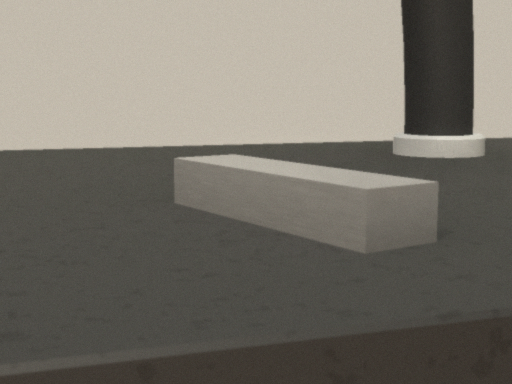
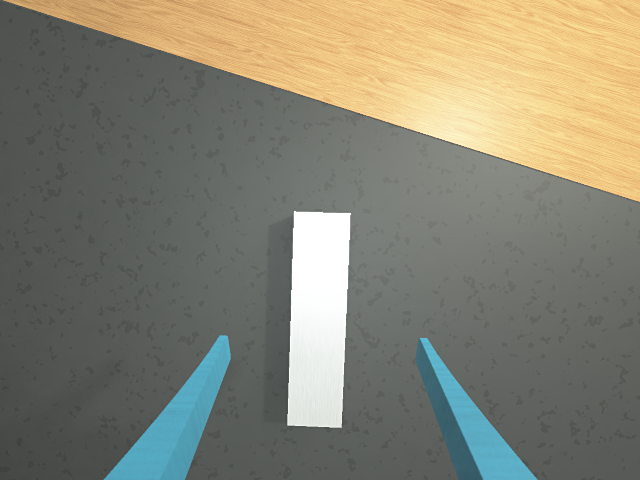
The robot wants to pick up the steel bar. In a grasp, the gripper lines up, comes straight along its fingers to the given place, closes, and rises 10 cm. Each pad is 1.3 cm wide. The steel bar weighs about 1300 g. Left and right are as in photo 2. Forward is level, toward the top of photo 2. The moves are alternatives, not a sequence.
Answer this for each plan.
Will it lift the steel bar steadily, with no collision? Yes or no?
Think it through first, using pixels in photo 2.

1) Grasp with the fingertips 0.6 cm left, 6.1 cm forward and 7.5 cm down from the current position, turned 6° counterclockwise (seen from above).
Open fingertips: (255, 217) and (373, 205)
Their height above the table: 4.3 cm
Way in: clear.
Between the pads: nothing. They close 1.6 cm short of it.
Answer: No

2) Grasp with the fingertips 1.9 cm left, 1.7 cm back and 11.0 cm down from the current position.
Open fingertips: (249, 311) and (348, 312)
Their height above the table: 0.9 cm
Way in: clear.
The fingers overlap it by 2.0 cm from their tips.
Width at the pads: 4.0 cm
Once gripped, the pads press on it head-on.
Weight: about 1300 g
Center of mass: (318, 316)
The pads can hold that.
Answer: Yes

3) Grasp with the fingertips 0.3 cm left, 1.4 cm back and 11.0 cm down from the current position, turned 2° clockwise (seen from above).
Open fingertips: (270, 306) and (369, 310)
Their height above the table: 0.9 cm
Way in: clear.
The fingers overlap it by 2.1 cm from their tips.
Width at the pads: 4.0 cm
Once gripped, the pads press on it head-on.
Weight: about 1300 g
Center of mass: (318, 316)
The pads can hold that.
Answer: Yes

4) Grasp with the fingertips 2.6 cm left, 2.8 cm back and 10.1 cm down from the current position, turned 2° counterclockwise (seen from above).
Open fingertips: (237, 331) and (340, 328)
Their height above the table: 1.8 cm
Way in: a finger hits the steel bar at (341, 343).
Answer: No

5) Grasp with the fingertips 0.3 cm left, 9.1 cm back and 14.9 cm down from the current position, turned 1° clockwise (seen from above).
Open fingertips: (277, 376) and (361, 378)
Their height above the table: -3.0 cm
Way in: a finger hits the table at (272, 413).
Answer: No
